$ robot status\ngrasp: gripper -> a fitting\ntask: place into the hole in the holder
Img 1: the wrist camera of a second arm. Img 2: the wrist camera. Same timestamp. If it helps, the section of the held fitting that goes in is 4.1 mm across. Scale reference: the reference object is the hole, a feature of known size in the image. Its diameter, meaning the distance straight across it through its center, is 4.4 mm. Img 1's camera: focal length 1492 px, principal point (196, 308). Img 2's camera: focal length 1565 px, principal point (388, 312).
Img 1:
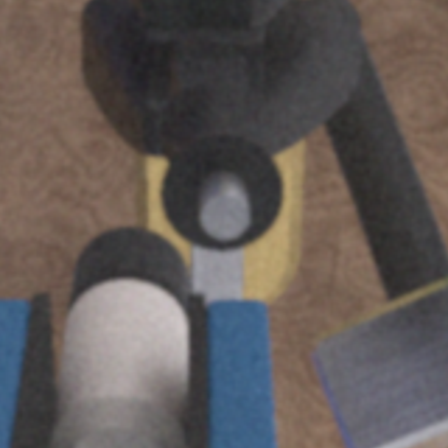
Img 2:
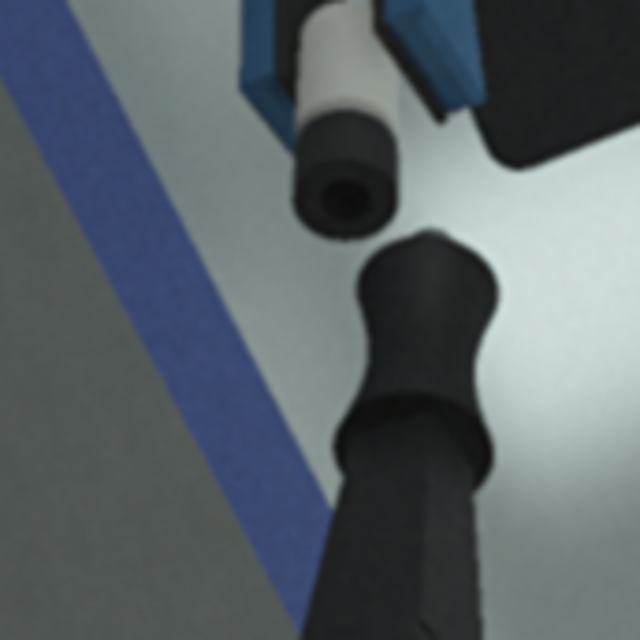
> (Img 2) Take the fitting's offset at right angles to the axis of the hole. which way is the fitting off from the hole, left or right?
right
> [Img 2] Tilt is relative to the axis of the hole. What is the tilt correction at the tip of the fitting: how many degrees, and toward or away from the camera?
6° toward the camera
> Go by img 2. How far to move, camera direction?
3.1 mm away from the camera.
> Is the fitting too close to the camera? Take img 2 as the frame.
Yes.
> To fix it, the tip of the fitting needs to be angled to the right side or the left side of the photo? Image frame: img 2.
It needs to be angled to the left side.
